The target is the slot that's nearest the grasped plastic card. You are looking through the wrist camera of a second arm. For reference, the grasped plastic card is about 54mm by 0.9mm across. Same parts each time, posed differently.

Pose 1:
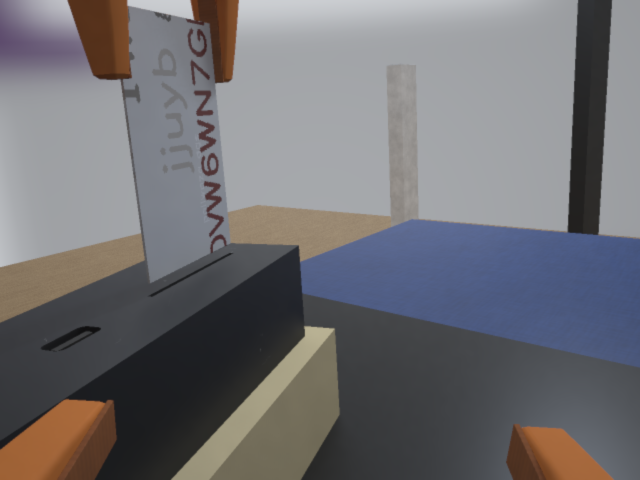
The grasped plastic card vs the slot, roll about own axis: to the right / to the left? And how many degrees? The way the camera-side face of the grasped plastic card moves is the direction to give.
0°
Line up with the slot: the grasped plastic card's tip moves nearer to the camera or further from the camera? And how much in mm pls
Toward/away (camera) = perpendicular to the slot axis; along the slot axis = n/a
0.0 mm
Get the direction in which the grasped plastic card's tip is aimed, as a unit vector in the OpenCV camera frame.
[0.06, 0.97, 0.23]
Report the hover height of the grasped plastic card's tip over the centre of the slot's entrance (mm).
4.2

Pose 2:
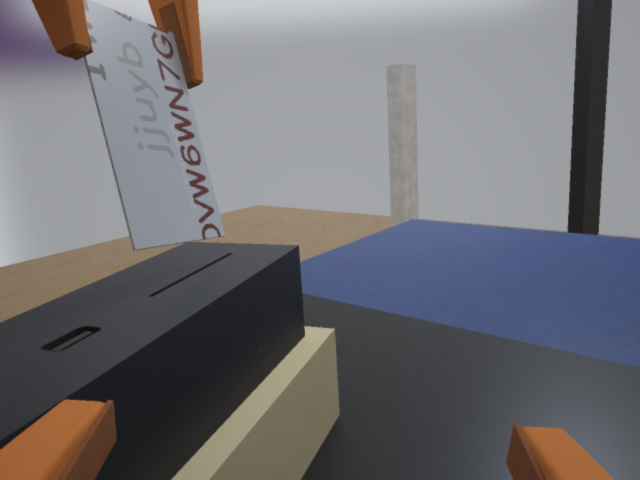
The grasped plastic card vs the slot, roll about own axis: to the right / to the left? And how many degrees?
1° left
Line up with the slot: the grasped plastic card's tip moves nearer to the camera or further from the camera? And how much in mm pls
0.6 mm further
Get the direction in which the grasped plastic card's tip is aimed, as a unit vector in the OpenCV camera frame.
[0.25, 0.97, -0.01]
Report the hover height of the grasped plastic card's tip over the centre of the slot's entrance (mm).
11.8
